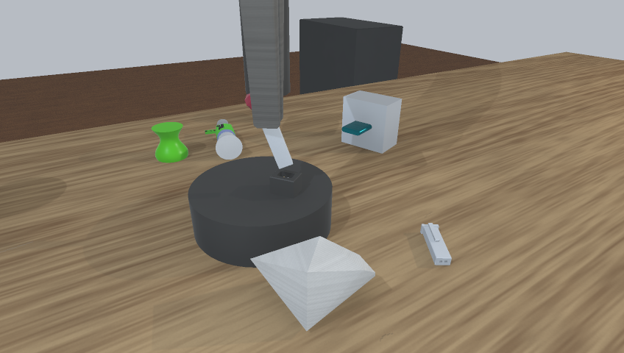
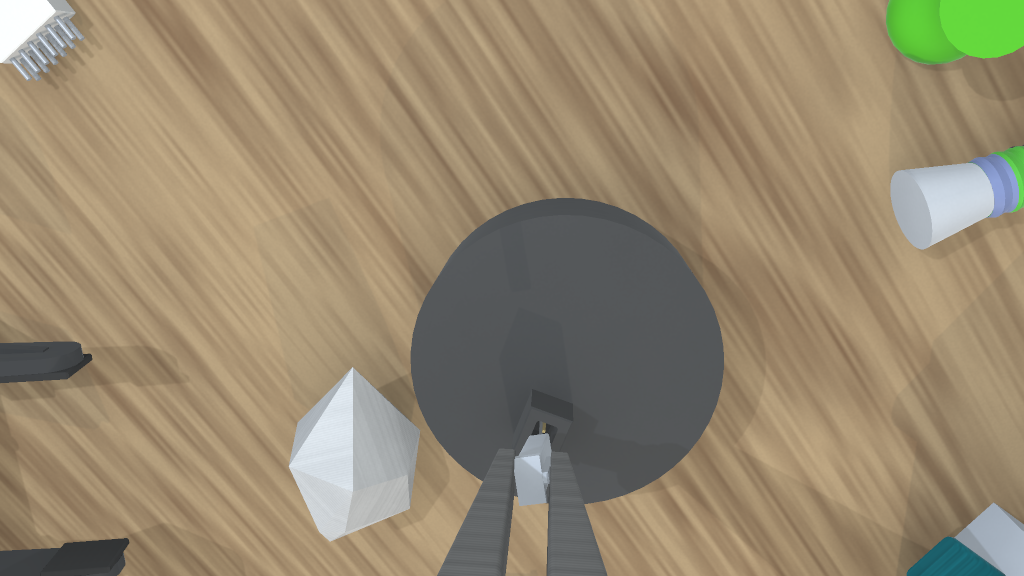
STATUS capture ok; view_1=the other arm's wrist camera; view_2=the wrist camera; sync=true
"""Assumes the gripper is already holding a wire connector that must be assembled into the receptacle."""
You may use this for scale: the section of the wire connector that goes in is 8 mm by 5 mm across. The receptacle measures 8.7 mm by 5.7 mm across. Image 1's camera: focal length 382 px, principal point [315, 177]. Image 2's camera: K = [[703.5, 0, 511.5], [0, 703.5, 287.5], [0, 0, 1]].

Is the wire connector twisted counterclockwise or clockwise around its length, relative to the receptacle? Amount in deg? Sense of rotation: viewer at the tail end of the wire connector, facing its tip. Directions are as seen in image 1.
31° counterclockwise

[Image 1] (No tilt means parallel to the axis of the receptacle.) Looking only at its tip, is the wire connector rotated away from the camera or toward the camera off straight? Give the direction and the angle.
Away from the camera, 2°

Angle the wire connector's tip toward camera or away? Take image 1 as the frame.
toward

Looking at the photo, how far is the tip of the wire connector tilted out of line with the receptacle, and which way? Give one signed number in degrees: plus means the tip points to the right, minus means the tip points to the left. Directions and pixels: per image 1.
18°

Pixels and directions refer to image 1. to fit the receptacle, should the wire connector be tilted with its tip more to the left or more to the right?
left

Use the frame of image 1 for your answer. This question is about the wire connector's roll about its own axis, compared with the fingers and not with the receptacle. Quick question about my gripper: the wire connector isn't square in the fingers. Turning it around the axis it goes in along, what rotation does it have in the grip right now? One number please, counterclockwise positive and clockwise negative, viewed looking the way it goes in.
12°

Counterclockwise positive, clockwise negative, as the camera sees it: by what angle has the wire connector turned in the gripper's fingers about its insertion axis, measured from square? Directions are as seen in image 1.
12°

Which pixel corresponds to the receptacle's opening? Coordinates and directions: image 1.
[285, 174]

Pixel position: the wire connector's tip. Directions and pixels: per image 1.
[285, 164]

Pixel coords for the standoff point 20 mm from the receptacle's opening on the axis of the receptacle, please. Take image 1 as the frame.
[285, 140]

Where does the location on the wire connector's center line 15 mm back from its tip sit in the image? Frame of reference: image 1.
[276, 140]

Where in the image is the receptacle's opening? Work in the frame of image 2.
[541, 438]

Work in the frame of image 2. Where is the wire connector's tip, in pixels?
[541, 450]

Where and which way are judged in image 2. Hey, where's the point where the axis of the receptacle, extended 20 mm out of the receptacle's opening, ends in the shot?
[539, 482]

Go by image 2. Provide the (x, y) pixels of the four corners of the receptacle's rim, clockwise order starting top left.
[537, 420], [558, 427], [546, 456], [525, 449]

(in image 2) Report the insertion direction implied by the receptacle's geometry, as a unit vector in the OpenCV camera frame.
[0.07, -0.29, 0.96]

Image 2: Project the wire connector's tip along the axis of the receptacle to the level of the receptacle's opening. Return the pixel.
[541, 438]

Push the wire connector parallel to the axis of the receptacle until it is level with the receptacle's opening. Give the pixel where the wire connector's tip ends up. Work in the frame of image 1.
[286, 174]

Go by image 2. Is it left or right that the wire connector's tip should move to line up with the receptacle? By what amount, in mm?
0.0 mm
